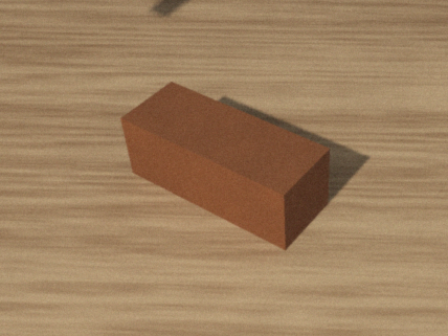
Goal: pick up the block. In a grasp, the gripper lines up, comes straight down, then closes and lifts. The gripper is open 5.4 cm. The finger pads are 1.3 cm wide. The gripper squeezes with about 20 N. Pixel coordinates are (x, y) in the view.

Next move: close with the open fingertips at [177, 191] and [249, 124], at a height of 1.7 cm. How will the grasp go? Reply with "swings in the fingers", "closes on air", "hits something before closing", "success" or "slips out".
success
